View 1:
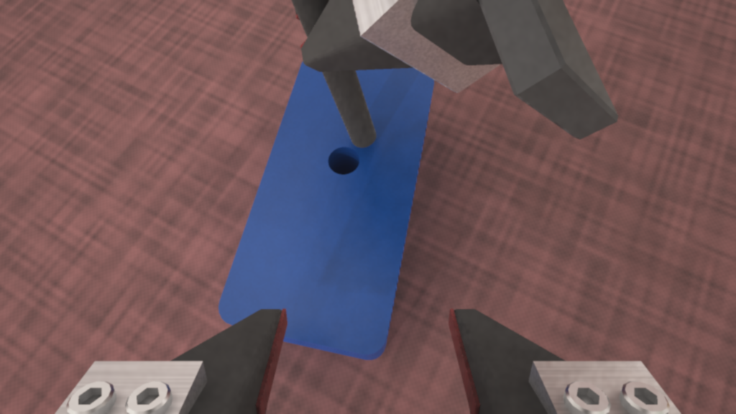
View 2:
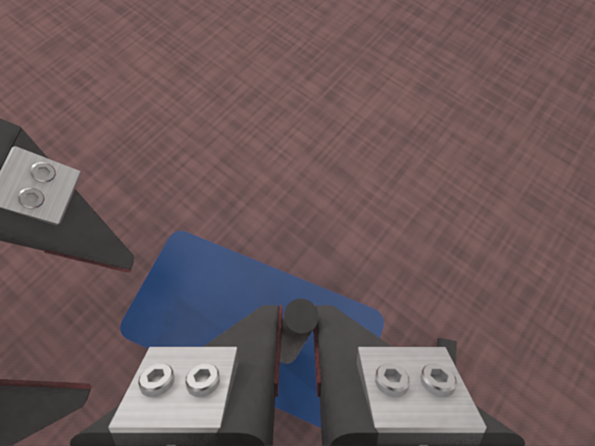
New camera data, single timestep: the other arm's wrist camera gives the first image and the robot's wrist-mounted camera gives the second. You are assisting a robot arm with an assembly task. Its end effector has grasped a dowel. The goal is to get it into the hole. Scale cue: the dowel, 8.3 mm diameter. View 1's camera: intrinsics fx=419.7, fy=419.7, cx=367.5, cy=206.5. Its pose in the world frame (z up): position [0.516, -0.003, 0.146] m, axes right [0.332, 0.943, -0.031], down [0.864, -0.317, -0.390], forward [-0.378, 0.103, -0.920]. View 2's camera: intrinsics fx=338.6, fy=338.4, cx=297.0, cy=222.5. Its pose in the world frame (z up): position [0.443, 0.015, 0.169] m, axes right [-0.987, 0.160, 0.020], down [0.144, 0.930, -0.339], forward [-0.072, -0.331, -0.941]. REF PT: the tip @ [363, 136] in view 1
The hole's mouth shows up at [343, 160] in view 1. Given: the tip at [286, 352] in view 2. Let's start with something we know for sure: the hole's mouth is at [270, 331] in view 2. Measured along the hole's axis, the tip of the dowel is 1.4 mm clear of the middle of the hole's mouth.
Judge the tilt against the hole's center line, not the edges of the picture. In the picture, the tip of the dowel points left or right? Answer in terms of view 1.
right
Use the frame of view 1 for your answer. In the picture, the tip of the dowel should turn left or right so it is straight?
left
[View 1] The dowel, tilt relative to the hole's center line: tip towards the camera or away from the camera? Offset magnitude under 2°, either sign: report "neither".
Towards
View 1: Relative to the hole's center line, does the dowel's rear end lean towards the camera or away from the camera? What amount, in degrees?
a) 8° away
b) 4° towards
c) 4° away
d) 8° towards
c
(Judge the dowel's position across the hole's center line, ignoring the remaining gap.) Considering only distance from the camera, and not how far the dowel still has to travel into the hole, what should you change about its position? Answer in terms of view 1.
Move it closer to the camera
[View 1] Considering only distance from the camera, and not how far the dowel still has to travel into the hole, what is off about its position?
It is too far from the camera
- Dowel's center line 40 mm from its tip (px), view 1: [328, 42]
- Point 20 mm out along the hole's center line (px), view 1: [337, 125]
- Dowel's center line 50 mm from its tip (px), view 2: [298, 321]
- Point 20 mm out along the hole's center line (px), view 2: [266, 329]
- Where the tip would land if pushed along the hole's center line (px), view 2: [286, 352]
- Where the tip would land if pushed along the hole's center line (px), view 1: [363, 139]
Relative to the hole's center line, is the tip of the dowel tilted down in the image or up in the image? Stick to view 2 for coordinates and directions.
Down
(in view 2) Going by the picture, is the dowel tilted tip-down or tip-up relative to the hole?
tip-down
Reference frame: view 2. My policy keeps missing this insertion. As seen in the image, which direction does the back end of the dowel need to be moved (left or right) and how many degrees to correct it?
Left, 4 degrees
